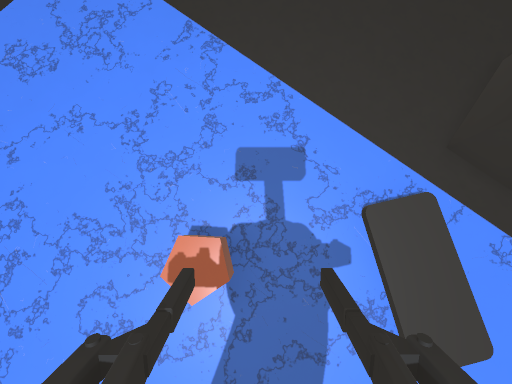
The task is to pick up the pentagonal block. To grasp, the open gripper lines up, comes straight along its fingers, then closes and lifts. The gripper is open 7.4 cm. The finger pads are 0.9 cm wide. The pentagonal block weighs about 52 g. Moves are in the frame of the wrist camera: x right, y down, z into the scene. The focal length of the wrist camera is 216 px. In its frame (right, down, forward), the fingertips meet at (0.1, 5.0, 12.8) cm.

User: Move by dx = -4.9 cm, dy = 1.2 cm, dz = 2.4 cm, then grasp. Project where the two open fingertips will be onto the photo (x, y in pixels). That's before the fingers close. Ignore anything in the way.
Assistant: (134, 280) and (240, 280)

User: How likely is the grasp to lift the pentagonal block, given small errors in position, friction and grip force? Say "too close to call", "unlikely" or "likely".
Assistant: unlikely
